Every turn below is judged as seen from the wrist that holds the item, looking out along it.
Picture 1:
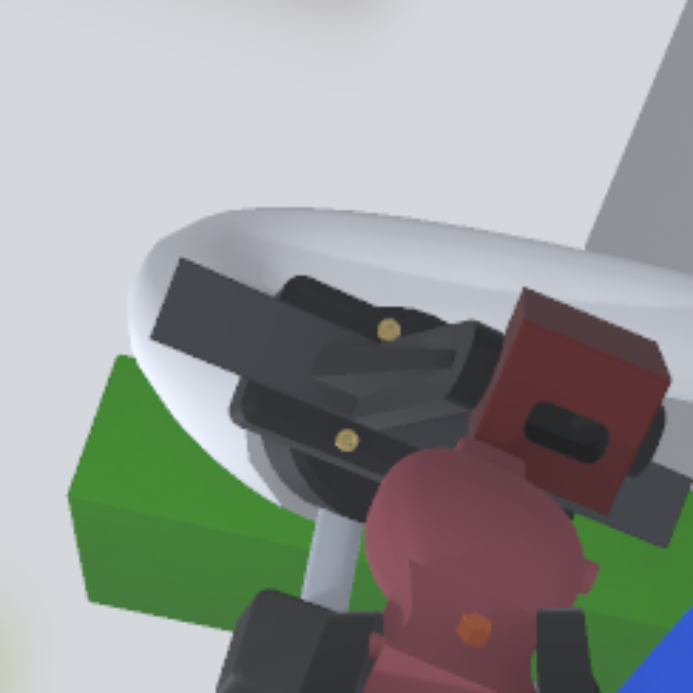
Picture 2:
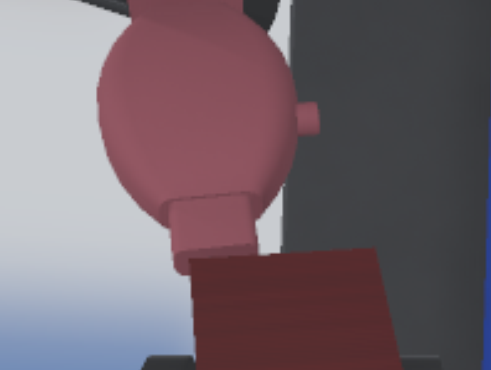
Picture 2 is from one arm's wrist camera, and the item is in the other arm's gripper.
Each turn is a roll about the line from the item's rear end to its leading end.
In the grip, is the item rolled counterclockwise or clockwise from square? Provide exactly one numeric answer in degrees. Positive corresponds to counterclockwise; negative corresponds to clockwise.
-26

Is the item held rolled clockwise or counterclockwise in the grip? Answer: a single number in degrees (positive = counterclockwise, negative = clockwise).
-26

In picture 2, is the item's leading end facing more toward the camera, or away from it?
Toward

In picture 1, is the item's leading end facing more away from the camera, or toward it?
Away
